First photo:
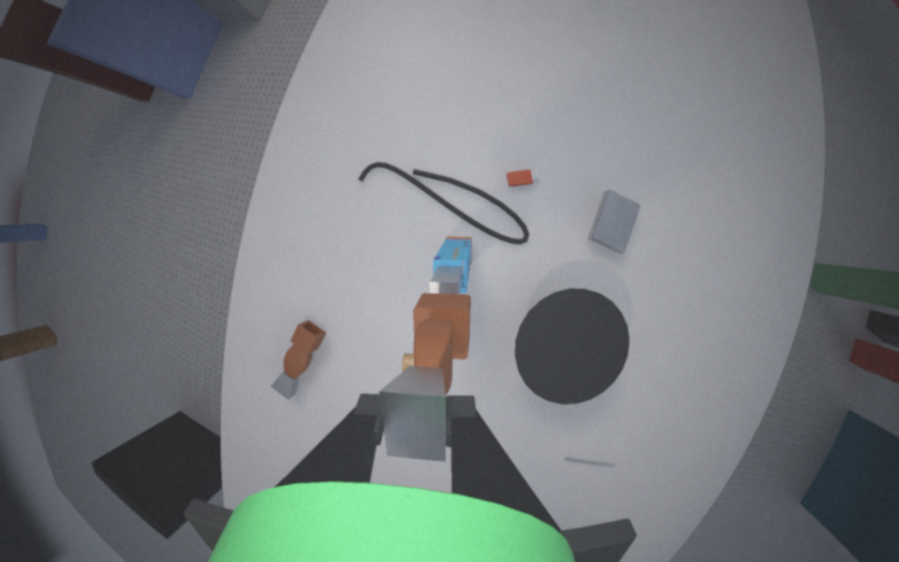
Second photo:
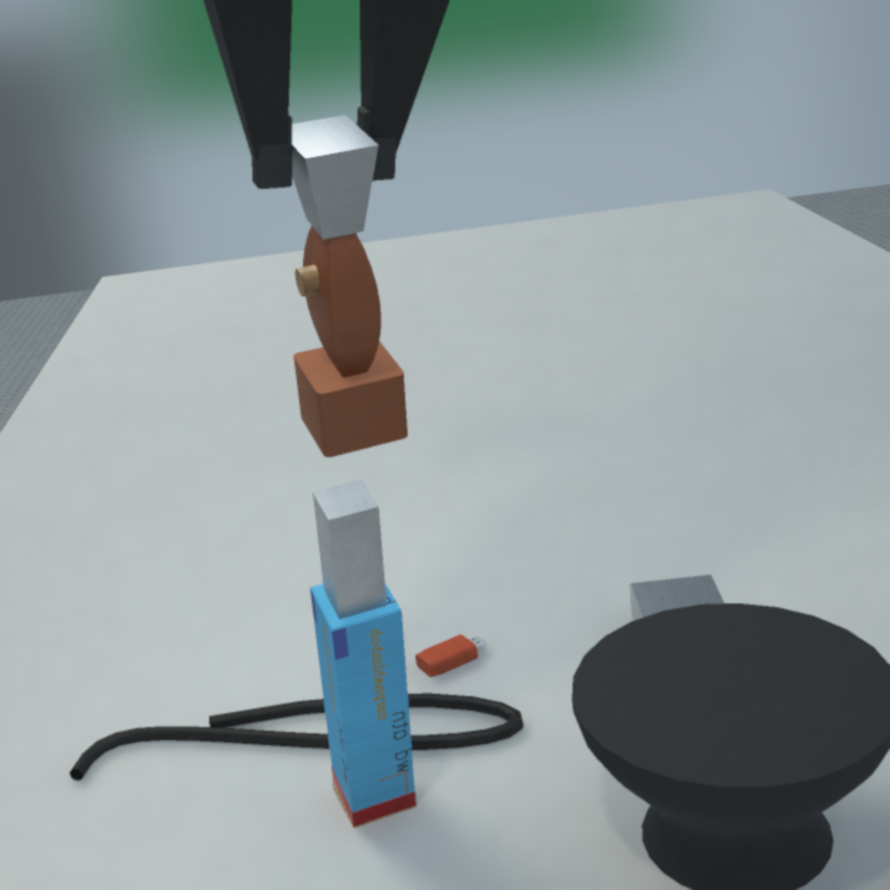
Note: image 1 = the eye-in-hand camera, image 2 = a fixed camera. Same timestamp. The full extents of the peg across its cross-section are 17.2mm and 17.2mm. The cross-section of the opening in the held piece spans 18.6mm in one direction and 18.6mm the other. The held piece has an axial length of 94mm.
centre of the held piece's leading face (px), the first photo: (445, 316)
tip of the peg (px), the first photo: (443, 295)
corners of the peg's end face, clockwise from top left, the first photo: (429, 282), (457, 282), (457, 308), (430, 307)
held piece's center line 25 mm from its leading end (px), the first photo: (440, 336)
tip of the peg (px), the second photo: (345, 499)
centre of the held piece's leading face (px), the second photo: (353, 426)
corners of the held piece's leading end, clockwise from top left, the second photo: (299, 416), (380, 396), (410, 438), (325, 459)
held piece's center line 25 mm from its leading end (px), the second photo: (347, 357)
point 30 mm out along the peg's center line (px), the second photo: (337, 421)
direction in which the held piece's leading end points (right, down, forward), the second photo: [0.04, 0.84, 0.55]
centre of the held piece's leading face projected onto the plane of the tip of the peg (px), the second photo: (360, 500)
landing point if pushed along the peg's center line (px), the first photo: (450, 299)

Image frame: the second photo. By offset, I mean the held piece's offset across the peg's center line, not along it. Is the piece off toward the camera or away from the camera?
toward the camera

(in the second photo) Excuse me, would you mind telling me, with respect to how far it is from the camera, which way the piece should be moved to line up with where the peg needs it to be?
Farther from the camera

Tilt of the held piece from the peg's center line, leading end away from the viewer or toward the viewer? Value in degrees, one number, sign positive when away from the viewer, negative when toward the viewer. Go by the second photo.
0

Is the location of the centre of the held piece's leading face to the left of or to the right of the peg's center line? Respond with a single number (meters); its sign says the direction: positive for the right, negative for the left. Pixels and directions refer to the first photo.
+0.0049

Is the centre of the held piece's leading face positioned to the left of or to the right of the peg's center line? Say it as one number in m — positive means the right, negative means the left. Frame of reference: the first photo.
+0.0049
